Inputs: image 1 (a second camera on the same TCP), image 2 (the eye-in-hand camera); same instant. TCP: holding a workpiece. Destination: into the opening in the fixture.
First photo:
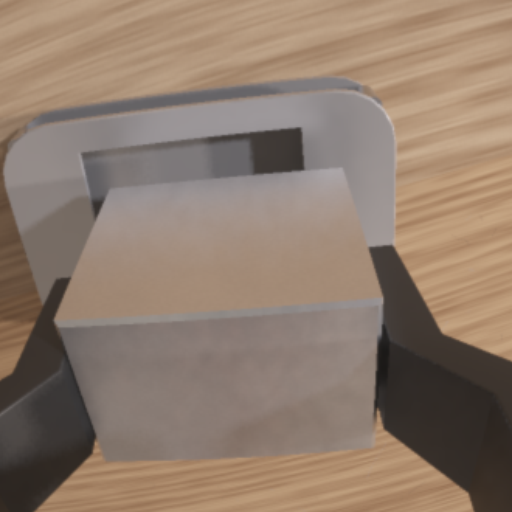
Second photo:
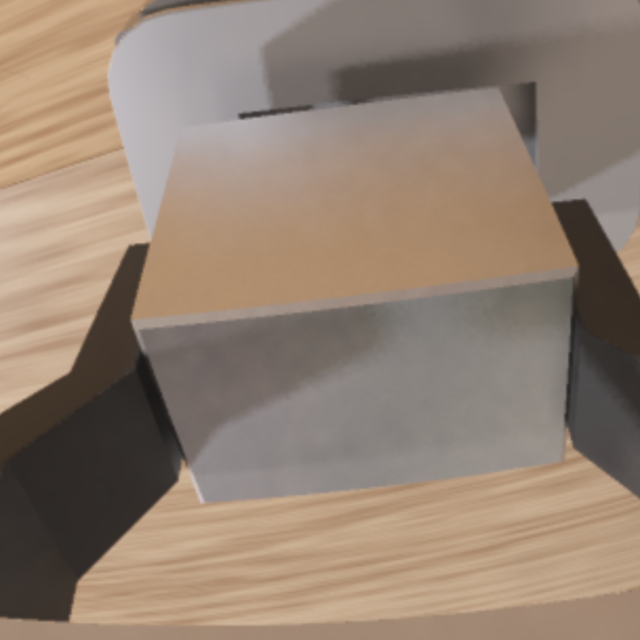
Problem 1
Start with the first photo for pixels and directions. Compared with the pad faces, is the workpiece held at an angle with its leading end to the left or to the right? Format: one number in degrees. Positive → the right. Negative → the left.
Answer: 2.3

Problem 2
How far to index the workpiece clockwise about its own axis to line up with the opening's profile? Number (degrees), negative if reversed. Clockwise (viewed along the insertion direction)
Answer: 0.0

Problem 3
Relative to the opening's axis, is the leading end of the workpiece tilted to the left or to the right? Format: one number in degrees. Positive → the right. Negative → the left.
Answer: 2.4

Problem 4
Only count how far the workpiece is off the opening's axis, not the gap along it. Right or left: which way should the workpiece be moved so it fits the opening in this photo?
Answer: left

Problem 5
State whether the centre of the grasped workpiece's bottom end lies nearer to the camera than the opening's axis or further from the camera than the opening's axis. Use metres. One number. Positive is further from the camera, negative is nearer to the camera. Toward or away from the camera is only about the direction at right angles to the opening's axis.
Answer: 0.0043

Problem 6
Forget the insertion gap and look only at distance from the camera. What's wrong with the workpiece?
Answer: Too far from the camera.
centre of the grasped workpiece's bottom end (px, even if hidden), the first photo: (233, 243)
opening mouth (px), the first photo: (198, 207)
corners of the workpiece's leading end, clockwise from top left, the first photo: (115, 190), (338, 169), (341, 293), (141, 307)
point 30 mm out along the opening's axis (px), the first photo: (194, 270)
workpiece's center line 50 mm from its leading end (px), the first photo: (226, 383)
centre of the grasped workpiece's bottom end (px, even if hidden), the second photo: (351, 194)
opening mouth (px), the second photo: (396, 184)
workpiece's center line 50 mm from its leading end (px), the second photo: (368, 389)
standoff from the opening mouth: 0.0111 m
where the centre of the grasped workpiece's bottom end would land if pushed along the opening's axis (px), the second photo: (351, 164)
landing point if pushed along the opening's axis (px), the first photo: (232, 222)
